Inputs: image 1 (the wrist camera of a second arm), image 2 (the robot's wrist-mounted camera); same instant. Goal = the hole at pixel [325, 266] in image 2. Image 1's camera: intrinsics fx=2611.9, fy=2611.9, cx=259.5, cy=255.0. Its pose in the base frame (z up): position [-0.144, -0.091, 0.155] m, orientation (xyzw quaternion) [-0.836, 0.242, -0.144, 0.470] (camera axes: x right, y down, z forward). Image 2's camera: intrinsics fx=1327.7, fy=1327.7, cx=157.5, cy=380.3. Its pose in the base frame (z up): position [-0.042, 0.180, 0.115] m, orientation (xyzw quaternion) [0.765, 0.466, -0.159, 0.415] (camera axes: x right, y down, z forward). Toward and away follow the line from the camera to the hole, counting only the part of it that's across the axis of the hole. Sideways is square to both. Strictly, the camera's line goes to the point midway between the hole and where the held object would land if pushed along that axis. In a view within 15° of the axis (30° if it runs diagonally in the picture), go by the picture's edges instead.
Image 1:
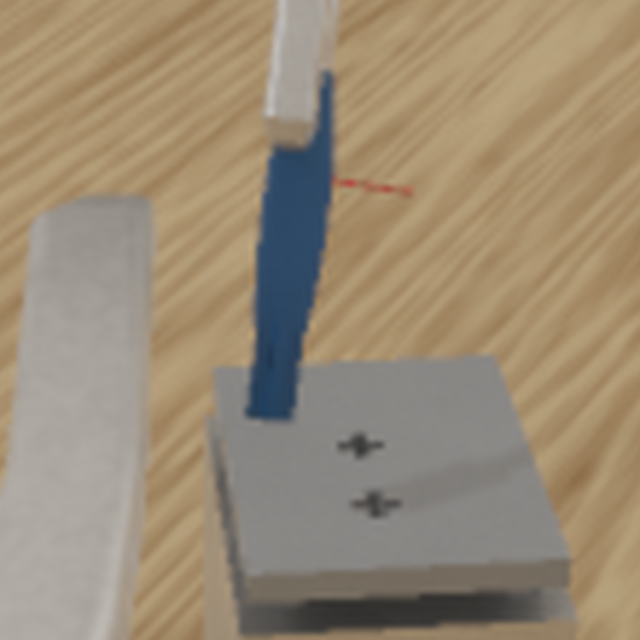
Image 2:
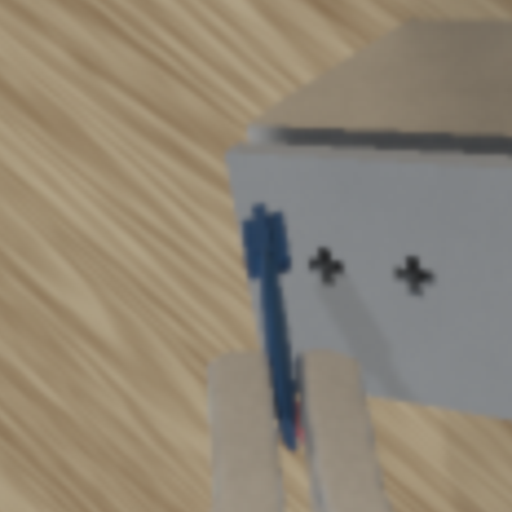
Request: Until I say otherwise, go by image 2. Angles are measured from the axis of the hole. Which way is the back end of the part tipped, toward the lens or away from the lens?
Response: Toward the lens

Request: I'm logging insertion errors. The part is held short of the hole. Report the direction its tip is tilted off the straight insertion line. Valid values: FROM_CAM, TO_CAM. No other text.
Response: FROM_CAM

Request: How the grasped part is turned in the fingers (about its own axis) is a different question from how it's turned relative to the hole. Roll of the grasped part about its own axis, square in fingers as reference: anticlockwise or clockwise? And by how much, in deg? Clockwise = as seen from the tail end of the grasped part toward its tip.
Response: Hard to tell from this view: probably between 6.0° anticlockwise and 41.0° anticlockwise. I'd look again from closer, or from another side.

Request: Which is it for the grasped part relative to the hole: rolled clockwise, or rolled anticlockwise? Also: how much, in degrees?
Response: Can't tell exactly from this view: probably between 15.0° clockwise and 20.0° anticlockwise. I'd look again from closer, or from another side.

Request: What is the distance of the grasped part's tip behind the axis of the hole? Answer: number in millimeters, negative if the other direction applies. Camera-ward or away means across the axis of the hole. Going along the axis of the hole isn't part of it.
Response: -6.3

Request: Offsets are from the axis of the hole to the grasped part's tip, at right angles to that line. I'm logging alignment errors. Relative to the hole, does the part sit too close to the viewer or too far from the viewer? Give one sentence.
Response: It sits too close to the viewer.

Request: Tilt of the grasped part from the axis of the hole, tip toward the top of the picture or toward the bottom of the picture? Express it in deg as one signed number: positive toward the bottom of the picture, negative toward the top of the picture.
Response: -28.6

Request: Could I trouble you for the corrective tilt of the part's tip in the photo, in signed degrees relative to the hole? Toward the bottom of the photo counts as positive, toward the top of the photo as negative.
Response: +28.6°
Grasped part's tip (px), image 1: (269, 419)
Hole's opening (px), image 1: (375, 503)
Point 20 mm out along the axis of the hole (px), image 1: (381, 321)
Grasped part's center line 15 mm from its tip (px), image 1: (288, 264)
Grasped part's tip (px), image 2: (263, 220)
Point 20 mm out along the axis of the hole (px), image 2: (234, 350)
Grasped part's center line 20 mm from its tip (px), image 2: (276, 335)
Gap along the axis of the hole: 10.2 mm
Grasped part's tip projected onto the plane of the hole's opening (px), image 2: (310, 182)
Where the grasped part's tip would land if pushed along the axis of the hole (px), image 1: (268, 511)

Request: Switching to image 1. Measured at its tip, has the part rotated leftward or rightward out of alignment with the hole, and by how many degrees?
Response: Leftward, 5.9°

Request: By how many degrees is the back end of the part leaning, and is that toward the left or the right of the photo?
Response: 5.9°, toward the right.

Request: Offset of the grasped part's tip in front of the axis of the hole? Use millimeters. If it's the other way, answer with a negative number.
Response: 1.8

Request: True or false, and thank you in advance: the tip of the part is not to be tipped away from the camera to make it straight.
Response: False

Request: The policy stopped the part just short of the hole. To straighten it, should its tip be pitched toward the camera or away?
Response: Its tip should be pitched away from the camera.
